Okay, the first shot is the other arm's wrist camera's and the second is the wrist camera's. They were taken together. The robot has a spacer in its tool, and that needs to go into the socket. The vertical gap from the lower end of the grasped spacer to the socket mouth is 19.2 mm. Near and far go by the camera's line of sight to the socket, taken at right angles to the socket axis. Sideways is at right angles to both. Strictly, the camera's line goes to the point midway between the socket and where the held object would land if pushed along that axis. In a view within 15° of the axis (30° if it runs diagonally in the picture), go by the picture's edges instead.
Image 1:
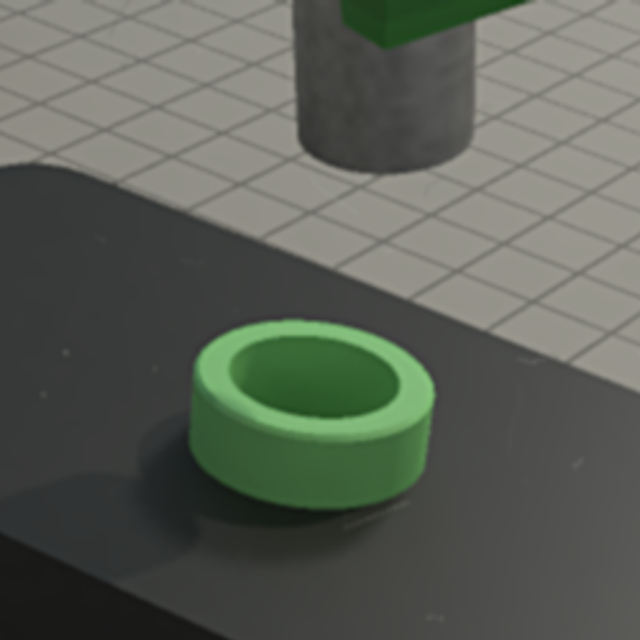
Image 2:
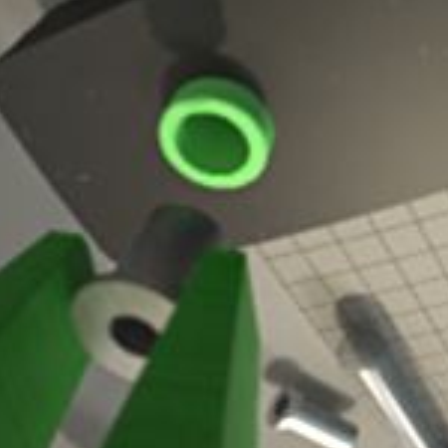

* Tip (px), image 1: [385, 131]
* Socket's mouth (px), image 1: [314, 376]
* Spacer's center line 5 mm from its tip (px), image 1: [384, 66]
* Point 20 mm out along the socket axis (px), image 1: [340, 129]
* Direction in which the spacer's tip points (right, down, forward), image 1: [0.02, 0.70, 0.72]
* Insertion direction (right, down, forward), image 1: [-0.11, 0.75, 0.66]
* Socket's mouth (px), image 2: [211, 145]
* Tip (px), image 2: [184, 240]
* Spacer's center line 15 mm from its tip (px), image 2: [153, 302]
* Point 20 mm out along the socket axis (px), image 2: [177, 223]
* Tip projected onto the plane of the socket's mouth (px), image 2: [215, 165]
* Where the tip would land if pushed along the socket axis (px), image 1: [358, 365]
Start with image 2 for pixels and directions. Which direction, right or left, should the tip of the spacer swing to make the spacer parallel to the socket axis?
Left
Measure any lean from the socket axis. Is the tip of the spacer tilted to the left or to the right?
The tip is tilted to the right.
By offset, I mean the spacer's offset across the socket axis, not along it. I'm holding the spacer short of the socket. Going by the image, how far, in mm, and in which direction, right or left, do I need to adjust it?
2.0 mm, left
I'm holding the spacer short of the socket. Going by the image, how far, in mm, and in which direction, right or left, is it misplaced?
2.0 mm, right
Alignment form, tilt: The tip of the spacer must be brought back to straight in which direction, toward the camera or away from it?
The tip must be brought back 8° toward the camera.
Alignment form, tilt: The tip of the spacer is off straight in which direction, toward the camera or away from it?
The tip is off straight by 8° away from the camera.
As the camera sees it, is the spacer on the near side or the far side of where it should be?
the far side
